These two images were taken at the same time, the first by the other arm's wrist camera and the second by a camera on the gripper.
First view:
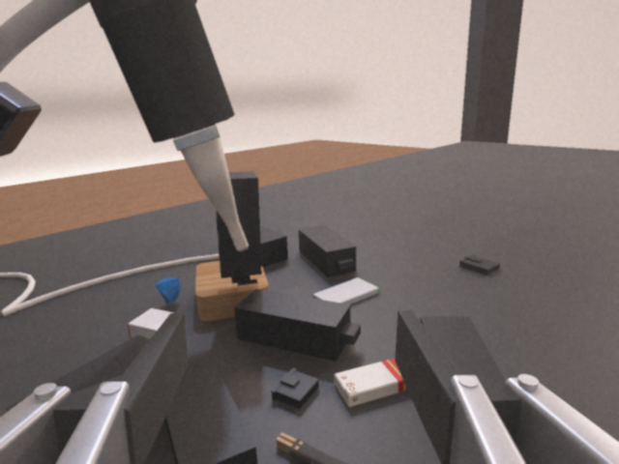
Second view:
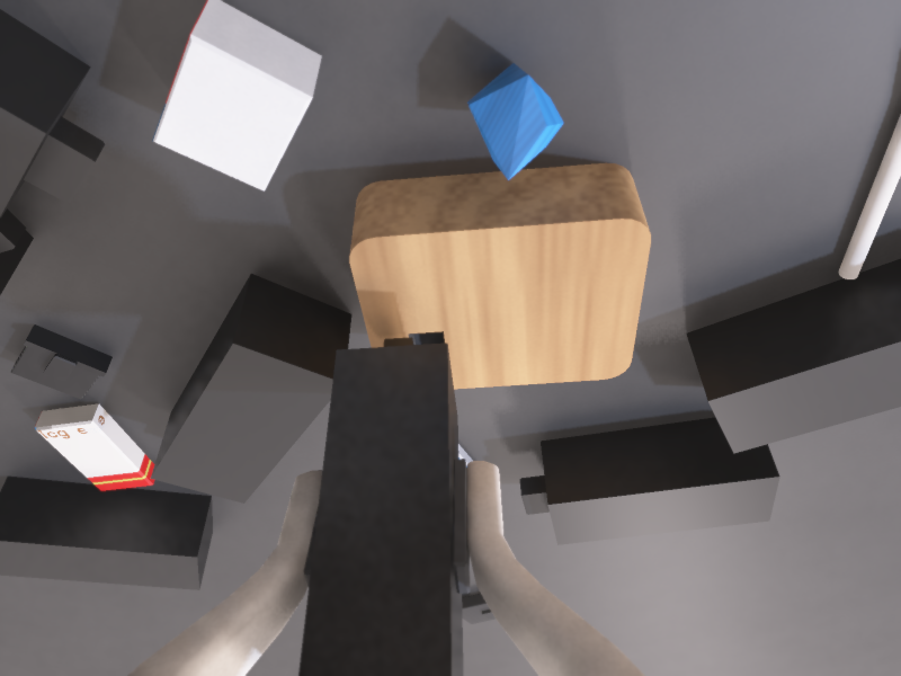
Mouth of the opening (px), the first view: (247, 282)
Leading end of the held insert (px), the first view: (240, 281)
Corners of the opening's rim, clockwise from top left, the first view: (236, 281), (256, 278), (258, 283), (237, 286)
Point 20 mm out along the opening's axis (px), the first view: (244, 255)
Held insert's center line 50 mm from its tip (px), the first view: (236, 208)
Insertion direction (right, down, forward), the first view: [0.04, 0.95, 0.32]
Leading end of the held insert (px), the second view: (402, 355)
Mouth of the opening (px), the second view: (429, 353)
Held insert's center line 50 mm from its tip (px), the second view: (392, 585)
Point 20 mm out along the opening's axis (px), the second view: (428, 427)
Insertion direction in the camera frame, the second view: [-0.01, -0.74, 0.67]
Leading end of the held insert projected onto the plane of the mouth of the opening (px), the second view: (402, 341)
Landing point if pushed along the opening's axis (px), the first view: (241, 286)
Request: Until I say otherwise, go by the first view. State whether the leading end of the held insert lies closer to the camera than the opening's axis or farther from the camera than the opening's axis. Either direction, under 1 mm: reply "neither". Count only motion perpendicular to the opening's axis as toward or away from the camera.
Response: Closer
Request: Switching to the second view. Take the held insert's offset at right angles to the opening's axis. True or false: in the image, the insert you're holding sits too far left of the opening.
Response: True
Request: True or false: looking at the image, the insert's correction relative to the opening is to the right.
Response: True
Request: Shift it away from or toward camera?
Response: Away
